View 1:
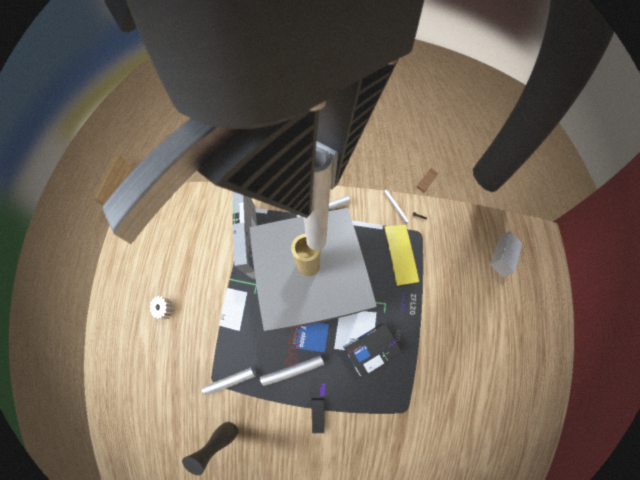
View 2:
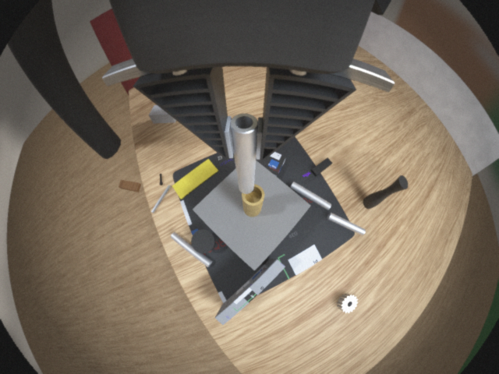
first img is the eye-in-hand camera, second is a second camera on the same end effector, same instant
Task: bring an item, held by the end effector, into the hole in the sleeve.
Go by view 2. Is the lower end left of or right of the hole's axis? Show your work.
Lower end at [246, 186], hole at [253, 194]
Gap along the axis ≈ 6.8 mm
Pushed straight in, it lands at [246, 189]
Its miss has a component of 6.9 px left
Scale that way ≈ 1.04 px/mm
Offset = 6.9 / 1.04 = 6.6 mm
Final answer: left
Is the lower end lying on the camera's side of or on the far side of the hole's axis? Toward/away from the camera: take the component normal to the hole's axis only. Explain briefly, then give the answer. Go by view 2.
View 2: lower end at [246, 186], hole at [253, 194]
View 1: lower end at [316, 241], hole at [305, 247]
Let g be the gap along the axis, d the offset away from view 2's camera, and s the offset to the right in view 2
s ≈ -6.6 mm
In view 2 it looks 6.9 mm out along the axis: 0.33 g + 0.94 d + 0.06 s = 6.9
In view 1 it looks 3.2 mm out along the axis: 0.35 g - 0.66 d - 0.66 s = 3.2
Solving: g = 6.8 mm, d = 5.4 mm
Final answer: far side
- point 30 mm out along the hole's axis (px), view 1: [303, 230]
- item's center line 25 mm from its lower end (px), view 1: [316, 226]
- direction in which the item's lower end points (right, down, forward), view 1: [0.00, 0.37, 0.93]
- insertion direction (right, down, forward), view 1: [0.00, 0.37, 0.93]
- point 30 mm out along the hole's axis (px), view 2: [254, 182]
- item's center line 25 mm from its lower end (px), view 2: [245, 175]
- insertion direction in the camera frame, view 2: [0.00, 0.37, 0.93]
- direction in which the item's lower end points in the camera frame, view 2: [0.00, 0.37, 0.93]
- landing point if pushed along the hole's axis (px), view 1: [316, 244]
